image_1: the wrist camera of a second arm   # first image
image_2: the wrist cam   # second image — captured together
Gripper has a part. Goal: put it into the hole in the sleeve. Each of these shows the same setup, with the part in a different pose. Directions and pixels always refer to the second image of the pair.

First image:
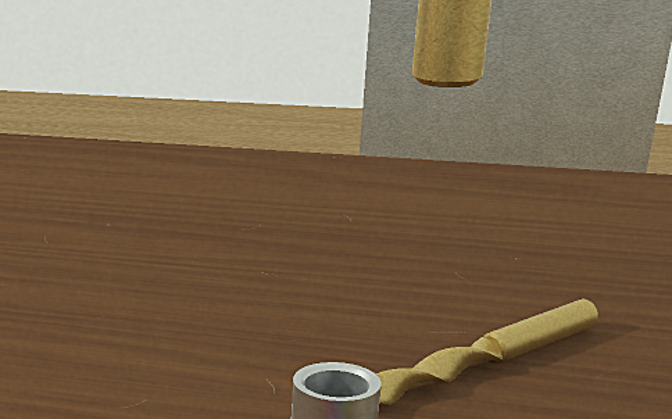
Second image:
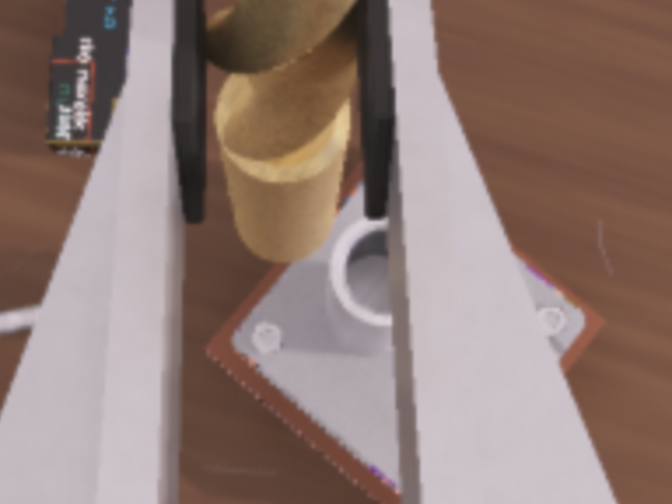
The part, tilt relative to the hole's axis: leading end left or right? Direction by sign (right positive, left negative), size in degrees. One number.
0

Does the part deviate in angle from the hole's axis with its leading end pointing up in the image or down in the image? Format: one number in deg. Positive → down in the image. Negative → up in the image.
0

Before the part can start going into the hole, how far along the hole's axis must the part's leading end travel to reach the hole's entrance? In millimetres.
57 mm

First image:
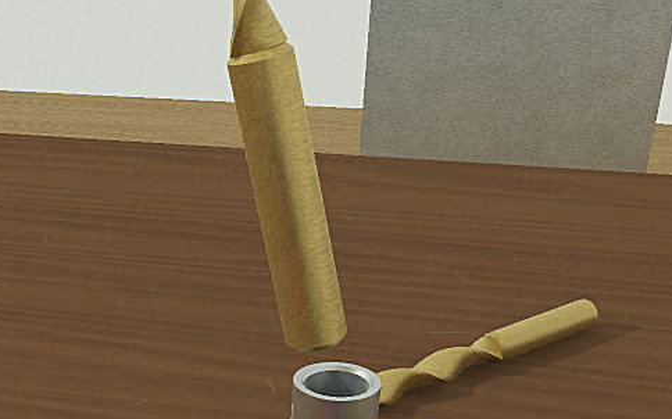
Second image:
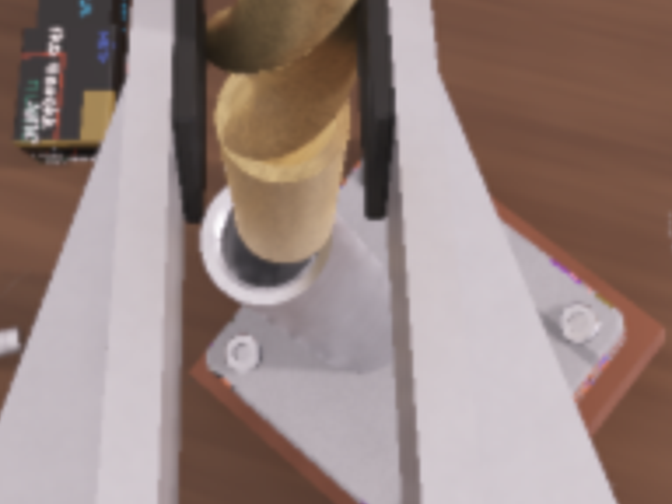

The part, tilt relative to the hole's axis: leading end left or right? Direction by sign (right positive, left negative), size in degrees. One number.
-13

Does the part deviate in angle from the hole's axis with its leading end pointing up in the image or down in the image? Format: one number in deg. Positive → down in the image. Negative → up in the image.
-4

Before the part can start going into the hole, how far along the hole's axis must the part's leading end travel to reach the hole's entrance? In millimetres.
9 mm

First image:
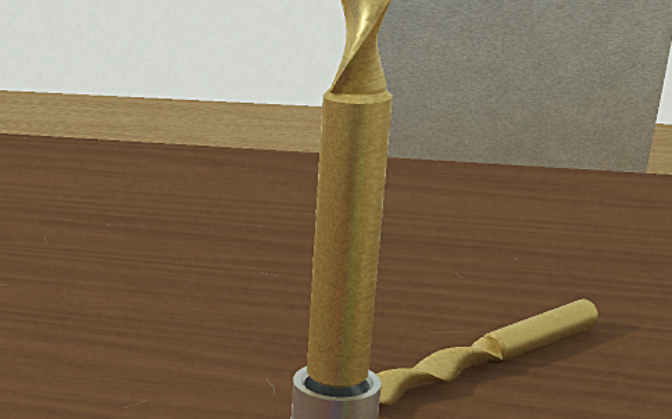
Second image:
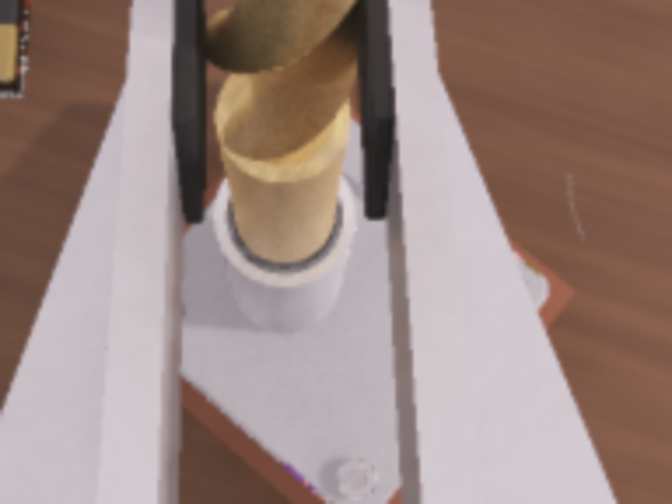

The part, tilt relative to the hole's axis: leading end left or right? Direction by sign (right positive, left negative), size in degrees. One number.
0

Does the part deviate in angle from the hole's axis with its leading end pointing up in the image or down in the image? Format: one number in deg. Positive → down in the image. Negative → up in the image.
0

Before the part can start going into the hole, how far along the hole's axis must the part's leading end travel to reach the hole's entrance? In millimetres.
1 mm

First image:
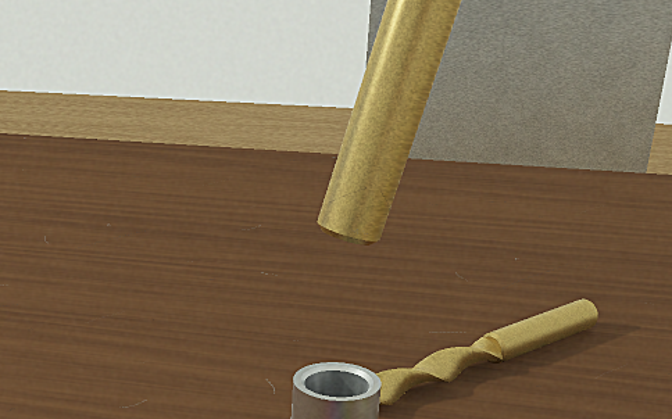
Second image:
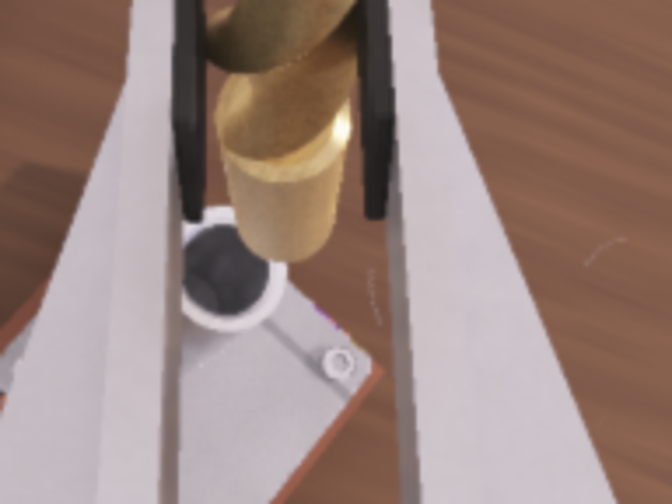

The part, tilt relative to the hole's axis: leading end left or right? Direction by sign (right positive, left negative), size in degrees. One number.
15

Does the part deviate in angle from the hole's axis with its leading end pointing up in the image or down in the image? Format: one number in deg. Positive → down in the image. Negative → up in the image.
-5

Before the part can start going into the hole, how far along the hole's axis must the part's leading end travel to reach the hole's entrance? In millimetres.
29 mm

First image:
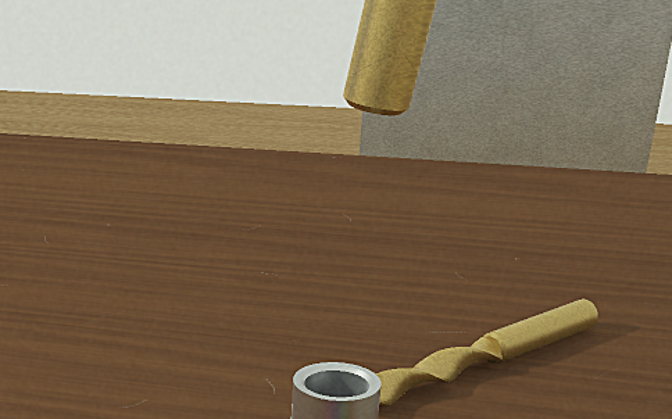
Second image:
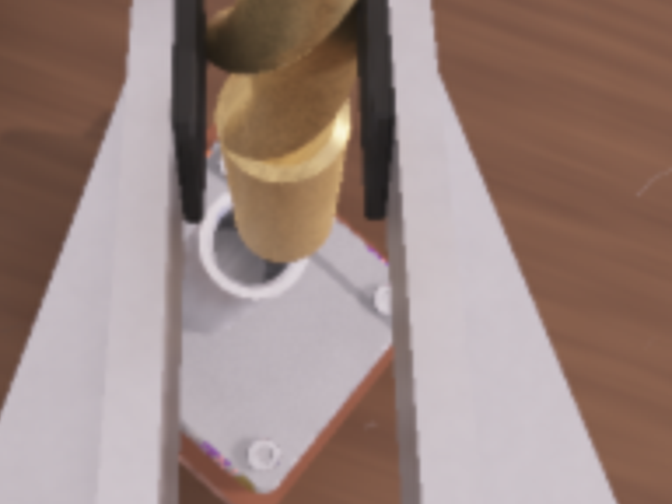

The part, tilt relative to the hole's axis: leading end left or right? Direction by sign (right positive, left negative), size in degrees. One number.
9

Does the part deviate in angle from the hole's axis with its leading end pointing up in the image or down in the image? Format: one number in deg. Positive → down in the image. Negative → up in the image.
0

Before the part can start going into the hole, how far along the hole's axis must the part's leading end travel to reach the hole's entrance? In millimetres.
52 mm

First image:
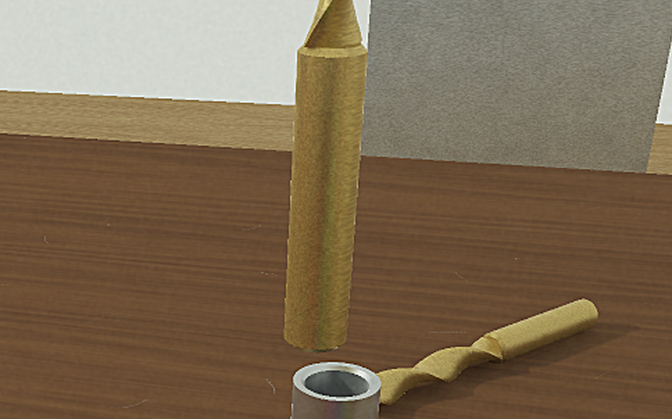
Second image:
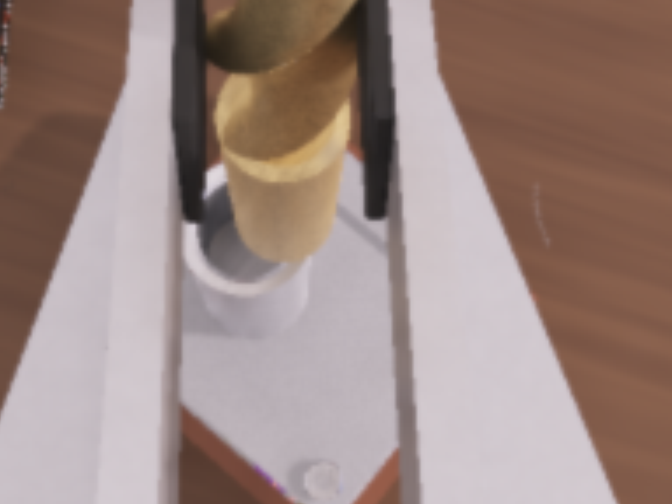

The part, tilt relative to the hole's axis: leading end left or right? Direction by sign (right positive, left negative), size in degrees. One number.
0

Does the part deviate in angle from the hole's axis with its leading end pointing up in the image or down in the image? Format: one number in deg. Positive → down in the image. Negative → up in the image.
0

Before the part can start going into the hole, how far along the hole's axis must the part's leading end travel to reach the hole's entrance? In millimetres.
8 mm
